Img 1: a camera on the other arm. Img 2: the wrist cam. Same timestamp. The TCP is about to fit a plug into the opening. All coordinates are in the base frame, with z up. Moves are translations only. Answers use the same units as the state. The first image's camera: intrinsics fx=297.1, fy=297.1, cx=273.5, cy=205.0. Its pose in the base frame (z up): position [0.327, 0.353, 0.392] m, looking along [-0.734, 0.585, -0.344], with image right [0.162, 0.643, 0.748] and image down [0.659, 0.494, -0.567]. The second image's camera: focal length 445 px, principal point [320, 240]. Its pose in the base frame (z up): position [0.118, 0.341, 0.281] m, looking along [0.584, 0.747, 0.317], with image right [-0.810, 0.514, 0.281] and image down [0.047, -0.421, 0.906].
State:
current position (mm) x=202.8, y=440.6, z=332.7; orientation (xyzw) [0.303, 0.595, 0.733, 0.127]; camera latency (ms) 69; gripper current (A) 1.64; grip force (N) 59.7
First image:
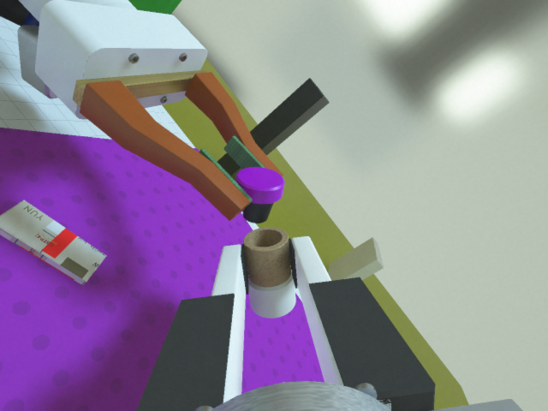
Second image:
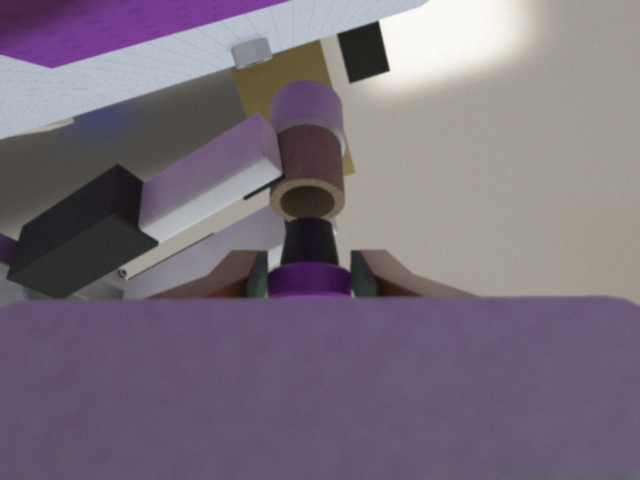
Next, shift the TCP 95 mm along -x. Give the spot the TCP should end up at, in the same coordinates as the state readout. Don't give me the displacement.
x=107.8, y=440.6, z=332.7
